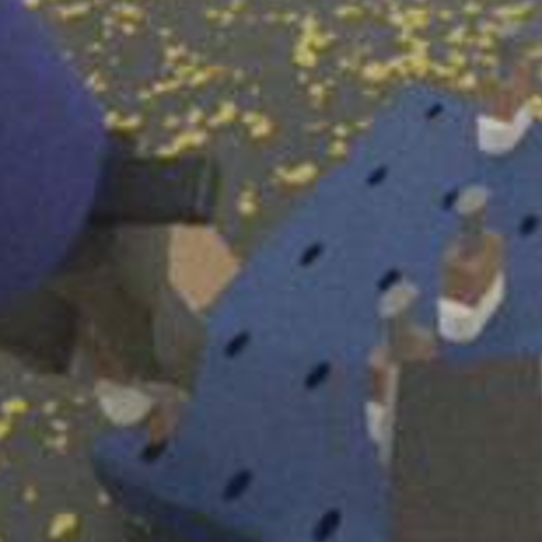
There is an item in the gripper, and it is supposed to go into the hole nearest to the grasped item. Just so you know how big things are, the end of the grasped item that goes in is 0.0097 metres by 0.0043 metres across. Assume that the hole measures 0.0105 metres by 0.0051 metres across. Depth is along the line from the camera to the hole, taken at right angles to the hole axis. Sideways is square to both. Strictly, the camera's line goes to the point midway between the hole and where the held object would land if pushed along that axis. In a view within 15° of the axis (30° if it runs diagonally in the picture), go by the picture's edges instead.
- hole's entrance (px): (154, 448)
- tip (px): (163, 430)
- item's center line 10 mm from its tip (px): (152, 404)
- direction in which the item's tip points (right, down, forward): [0.05, 0.62, 0.79]
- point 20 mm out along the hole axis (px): (136, 398)
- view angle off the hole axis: 39.5°
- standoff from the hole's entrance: 5.6 mm
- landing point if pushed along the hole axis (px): (167, 444)

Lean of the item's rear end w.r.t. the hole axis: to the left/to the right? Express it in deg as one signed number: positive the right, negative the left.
-2.3

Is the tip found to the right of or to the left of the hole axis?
right

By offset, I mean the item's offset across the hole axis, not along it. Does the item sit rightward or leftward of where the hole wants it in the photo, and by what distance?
Rightward, 3.5 mm

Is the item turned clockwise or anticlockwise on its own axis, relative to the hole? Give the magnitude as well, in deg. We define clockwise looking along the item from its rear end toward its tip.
Can't tell exactly from this view: somewhere between 10.0° clockwise and 18.0° anticlockwise. A closer look or another angle would help.

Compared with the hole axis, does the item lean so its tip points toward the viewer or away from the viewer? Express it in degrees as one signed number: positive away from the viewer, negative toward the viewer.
-2.8

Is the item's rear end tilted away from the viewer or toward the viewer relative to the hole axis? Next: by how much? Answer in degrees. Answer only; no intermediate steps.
2.8° away

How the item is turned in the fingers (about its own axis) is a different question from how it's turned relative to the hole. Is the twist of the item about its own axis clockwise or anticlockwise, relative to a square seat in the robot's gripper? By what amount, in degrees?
Can't tell exactly from this view: somewhere between 27.0° clockwise and 1.0° anticlockwise. I'd look again from closer, or from another side.
